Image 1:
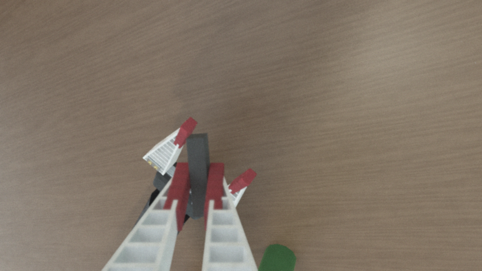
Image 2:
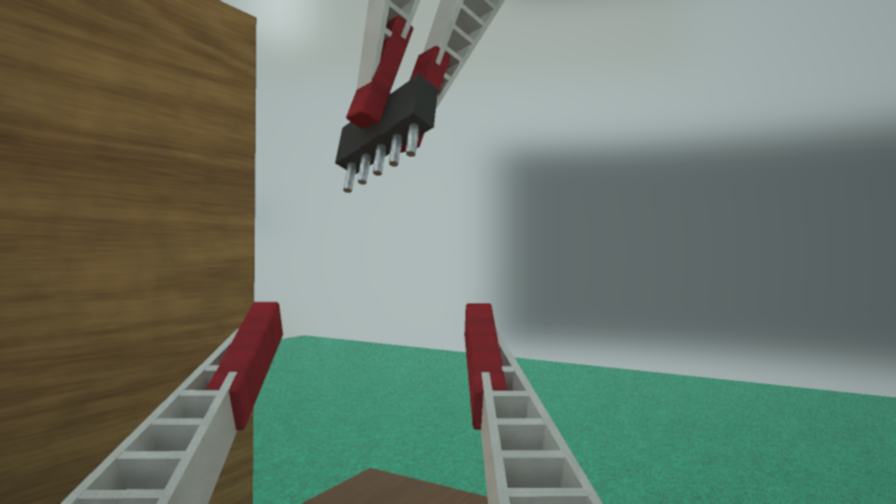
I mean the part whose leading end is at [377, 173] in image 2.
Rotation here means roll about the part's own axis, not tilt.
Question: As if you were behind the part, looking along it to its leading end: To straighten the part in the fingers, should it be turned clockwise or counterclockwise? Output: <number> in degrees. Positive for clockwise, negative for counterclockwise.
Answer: 5

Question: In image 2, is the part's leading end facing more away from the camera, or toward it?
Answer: Toward
